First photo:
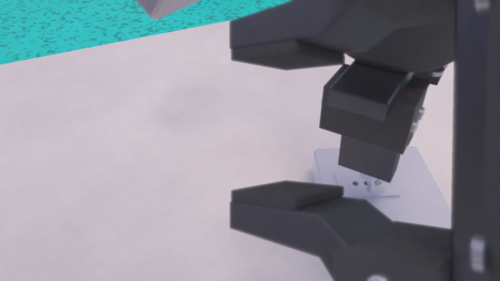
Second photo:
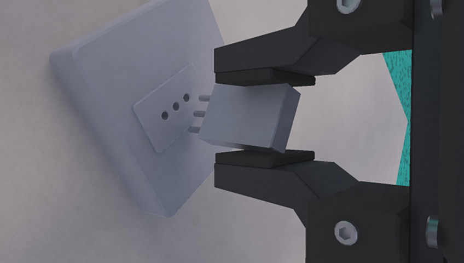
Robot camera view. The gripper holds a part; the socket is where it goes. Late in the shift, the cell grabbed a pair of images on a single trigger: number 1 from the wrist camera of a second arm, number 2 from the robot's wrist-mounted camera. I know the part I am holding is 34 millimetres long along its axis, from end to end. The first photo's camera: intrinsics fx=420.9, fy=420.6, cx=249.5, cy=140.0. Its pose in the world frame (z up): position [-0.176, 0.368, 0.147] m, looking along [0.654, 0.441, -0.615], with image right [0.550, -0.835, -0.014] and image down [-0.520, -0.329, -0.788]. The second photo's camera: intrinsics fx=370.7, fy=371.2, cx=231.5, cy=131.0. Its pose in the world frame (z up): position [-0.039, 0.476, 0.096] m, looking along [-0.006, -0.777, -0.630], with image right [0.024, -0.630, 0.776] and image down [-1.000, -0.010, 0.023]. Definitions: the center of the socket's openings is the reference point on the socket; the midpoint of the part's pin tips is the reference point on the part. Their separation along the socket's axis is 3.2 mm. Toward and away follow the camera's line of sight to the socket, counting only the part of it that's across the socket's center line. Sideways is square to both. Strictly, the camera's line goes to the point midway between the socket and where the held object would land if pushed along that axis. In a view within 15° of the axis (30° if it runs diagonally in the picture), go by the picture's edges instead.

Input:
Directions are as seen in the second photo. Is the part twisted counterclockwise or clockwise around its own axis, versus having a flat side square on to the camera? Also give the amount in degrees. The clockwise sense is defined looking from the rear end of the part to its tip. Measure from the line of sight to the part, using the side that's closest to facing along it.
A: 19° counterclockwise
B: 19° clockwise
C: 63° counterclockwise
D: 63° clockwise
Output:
B

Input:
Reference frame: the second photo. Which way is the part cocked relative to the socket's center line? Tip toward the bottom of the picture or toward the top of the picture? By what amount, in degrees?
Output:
Up, 3°

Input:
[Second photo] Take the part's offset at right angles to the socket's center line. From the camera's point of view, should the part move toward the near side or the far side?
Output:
Toward the near side.

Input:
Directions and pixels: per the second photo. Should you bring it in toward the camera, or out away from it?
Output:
In toward the camera

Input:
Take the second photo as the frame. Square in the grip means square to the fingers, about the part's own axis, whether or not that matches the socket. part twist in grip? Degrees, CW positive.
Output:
+22°

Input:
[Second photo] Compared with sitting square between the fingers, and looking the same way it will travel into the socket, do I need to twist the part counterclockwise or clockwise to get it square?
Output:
counterclockwise

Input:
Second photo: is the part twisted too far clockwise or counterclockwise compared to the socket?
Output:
counterclockwise

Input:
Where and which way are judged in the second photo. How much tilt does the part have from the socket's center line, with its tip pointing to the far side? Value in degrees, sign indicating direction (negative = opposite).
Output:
+5

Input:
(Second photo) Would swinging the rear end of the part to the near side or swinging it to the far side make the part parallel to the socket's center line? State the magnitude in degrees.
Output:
Far side, 5°
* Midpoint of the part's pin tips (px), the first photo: [376, 184]
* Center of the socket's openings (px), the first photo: [366, 182]
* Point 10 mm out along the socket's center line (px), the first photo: [370, 166]
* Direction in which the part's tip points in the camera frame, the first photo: [0.12, 0.78, 0.61]
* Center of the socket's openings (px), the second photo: [176, 106]
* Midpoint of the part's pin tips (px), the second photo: [195, 113]
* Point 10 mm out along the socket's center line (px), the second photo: [201, 105]
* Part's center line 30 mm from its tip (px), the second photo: [274, 118]
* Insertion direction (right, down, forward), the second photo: [-0.78, -0.02, 0.63]
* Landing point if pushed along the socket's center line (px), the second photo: [188, 113]
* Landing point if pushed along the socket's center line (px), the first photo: [375, 189]

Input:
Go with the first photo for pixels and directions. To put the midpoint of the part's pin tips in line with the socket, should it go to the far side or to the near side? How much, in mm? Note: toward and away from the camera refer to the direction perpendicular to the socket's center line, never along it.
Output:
Far side, 2.9 mm

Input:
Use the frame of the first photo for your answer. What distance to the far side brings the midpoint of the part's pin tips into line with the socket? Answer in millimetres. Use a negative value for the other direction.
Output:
+2.9
